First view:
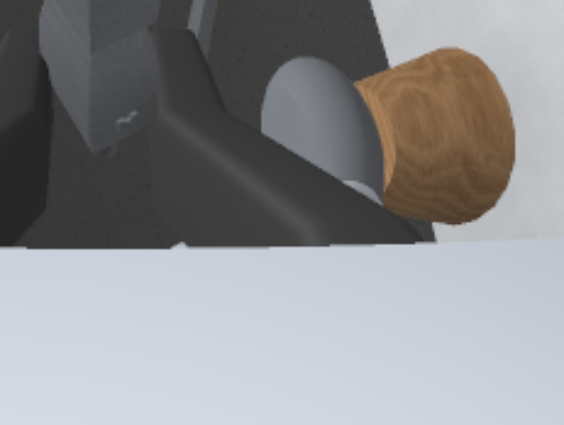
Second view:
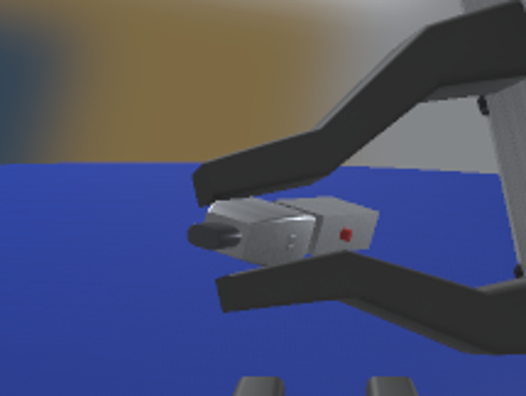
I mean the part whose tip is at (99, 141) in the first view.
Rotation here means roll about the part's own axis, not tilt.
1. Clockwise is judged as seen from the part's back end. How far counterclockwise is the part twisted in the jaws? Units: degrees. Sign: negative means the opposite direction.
30
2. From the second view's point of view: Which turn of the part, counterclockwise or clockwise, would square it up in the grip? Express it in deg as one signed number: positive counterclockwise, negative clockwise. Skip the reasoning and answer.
30
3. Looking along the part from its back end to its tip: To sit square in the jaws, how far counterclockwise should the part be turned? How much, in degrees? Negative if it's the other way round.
-30
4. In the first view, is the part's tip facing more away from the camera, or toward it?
away
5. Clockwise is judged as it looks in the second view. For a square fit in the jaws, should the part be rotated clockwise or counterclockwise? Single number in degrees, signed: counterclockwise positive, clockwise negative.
30
